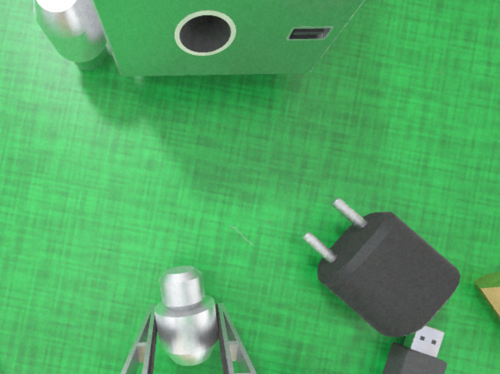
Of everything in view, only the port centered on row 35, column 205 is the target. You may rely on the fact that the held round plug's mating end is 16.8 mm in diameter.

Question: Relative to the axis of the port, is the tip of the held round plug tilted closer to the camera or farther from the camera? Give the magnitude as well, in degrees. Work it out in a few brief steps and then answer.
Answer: If it were straight, the held round plug would be seen about 97° from end-on
It's seen about 104° from end-on
Its rear end leans 104 - 97 = 7° farther from the camera, so its tip points closer to the camera
Answer: 7 degrees closer
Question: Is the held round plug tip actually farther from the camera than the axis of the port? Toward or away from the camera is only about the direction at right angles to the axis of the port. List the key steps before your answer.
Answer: Tip at (179,269), port at (205,35)
Gap along the axis ≈ 79.9 mm
Pushed straight in, it lands at (176,66)
Its miss has a component of 29.4 px farther from the camera
Scale that way ≈ 1.85 px/mm
Offset = 29.4 / 1.85 = 15.9 mm
Answer: yes
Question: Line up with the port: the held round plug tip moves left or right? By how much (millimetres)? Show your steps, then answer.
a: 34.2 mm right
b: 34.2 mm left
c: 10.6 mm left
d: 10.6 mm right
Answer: Tip at (179,269), port at (205,35)
Gap along the axis ≈ 79.9 mm
Pushed straight in, it lands at (176,66)
Its miss has a component of 29.2 px left
Scale that way ≈ 2.76 px/mm
Offset = 29.2 / 2.76 = 10.6 mm
Answer: d
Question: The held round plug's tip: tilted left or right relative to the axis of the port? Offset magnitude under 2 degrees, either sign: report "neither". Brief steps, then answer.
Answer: Tip at (179,269)
30 mm back along its center line: (189,342)
If it were straight, that would be at (180,347)
The difference has a component of 8.7 px right
At about 2.55 px/mm, that's 8.7 / 2.55 = 3.4 mm
Its rear end leans asin(3.4 / 30) = 7° that way, so its tip points left
Answer: left
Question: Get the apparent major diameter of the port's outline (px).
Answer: 52
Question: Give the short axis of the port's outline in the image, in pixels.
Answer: 37
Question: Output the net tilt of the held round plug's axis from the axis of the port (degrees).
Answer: 10
